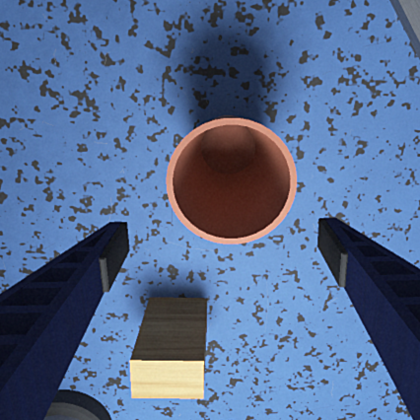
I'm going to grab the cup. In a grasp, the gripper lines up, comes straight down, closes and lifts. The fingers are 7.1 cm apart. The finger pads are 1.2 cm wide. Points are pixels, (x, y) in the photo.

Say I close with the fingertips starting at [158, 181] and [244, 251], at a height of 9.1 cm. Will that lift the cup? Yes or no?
No
